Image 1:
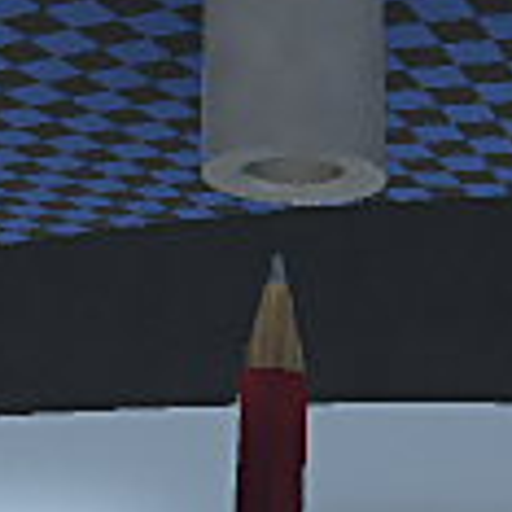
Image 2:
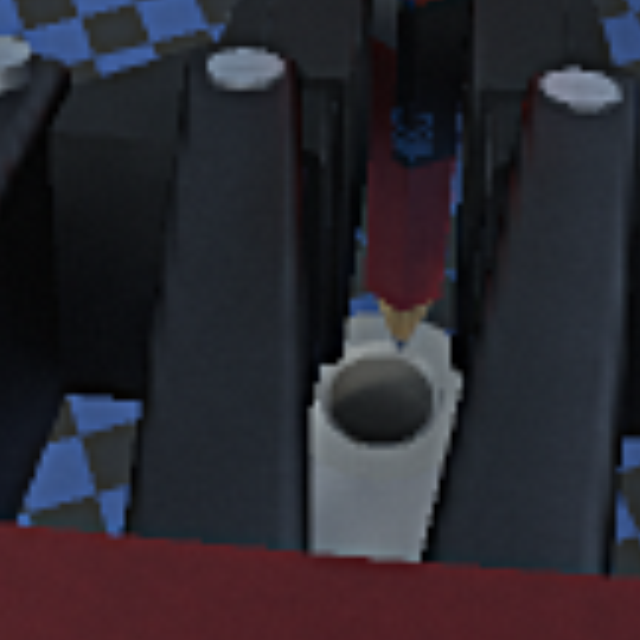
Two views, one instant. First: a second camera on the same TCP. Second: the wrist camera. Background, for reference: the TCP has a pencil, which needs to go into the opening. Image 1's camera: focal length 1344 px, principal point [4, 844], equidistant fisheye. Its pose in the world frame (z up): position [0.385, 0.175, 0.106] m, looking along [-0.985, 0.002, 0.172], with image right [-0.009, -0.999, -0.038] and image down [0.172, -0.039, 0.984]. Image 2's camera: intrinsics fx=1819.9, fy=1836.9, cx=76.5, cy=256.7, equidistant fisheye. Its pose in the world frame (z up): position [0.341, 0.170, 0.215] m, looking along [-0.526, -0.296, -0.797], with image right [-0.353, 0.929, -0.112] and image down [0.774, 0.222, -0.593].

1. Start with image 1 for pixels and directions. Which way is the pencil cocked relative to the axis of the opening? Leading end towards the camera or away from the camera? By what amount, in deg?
away, 6 degrees
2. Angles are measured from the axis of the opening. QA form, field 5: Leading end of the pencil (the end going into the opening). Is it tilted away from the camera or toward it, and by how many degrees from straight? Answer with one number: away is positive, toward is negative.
6°
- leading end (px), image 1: [277, 256]
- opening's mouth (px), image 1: [293, 177]
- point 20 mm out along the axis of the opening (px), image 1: [291, 352]
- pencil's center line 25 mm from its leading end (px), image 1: [269, 478]
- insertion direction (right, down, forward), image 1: [0.04, -0.98, -0.17]
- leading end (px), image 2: [400, 345]
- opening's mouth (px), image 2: [381, 394]
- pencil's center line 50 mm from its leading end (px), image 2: [420, 34]
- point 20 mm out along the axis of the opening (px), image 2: [386, 279]
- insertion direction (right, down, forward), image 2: [0.11, 0.59, 0.80]
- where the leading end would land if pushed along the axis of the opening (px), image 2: [397, 396]
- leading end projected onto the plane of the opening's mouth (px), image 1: [278, 176]
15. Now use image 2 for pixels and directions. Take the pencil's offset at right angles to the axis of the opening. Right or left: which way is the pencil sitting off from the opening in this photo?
right
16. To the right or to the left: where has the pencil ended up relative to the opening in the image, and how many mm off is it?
To the right, 2 mm
